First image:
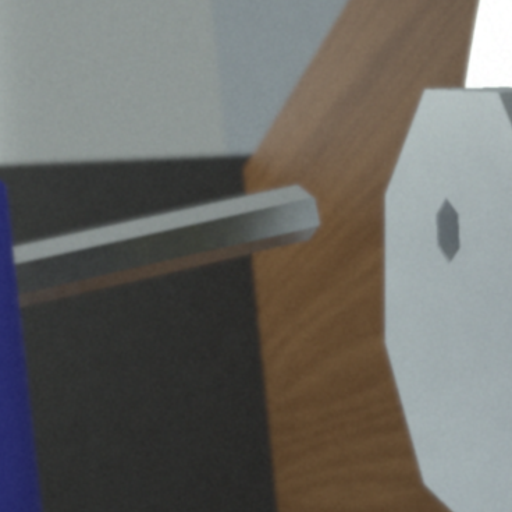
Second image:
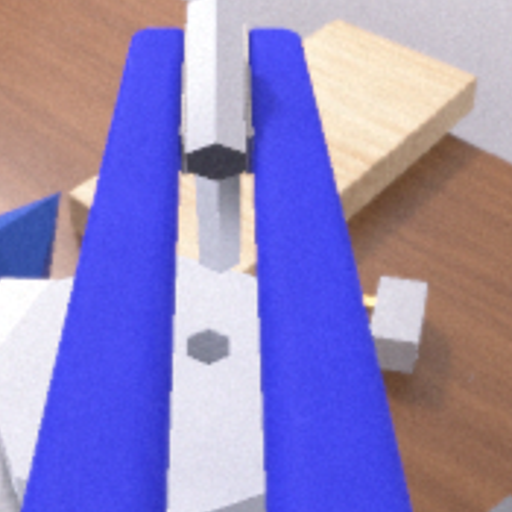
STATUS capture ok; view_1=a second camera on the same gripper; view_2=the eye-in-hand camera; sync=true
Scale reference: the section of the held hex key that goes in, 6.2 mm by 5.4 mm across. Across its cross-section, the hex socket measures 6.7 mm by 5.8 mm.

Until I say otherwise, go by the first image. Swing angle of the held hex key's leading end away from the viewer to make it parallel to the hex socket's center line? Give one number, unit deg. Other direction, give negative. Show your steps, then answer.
If it were straight, the held hex key would be seen about 75° from end-on
It's seen about 61° from end-on
Its back end leans 75 - 61 = 14° toward the viewer, so its leading end points away from the viewer
Answer: -14

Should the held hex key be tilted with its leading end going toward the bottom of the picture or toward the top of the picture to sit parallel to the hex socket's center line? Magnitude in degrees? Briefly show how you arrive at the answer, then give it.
Leading end at [306, 211]
30 mm back along its center line: [49, 269]
If it were straight, that would be at [32, 222]
The difference has a component of 46.7 px toward the bottom of the picture
At about 9.39 px/mm, that's 46.7 / 9.39 = 5.0 mm
Its back end leans asin(5.0 / 30) = 10° that way, so its leading end points toward the top of the picture
Answer: Down, 10 degrees

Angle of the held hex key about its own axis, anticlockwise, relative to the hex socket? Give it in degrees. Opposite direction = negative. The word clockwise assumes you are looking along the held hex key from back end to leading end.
0

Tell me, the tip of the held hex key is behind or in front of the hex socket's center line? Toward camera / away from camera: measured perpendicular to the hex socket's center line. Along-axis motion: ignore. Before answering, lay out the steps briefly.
The first image: leading end at [306, 211], hex socket at [447, 230]
The second image: leading end at [219, 254], hex socket at [208, 346]
Let g be the gap along the axis, d the offset away from the first image's camera, and s the offset downward in the first image
s ≈ -2.7 mm
In the first image it looks 14.2 mm out along the axis: 0.93 g + 0.36 d = 14.2
In the second image it looks 1.6 mm across the axis (right is positive): -0.5 d - 0.86 s = 1.6
Solving: g = 14.7 mm, d = 1.4 mm
Answer: Behind

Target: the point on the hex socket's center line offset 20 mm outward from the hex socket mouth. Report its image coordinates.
[261, 238]

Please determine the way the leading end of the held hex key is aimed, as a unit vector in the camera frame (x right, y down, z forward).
[0.95, -0.20, 0.24]

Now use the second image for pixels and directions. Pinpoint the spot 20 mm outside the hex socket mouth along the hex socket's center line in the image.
[207, 237]

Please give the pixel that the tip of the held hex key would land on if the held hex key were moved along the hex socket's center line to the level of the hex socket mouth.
[219, 331]

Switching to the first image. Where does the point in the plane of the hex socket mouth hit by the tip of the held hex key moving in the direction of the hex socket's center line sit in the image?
[441, 206]

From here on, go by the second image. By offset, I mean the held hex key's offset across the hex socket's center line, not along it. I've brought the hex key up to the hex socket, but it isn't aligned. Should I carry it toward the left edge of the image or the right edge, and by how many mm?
The left edge, 1.5 mm
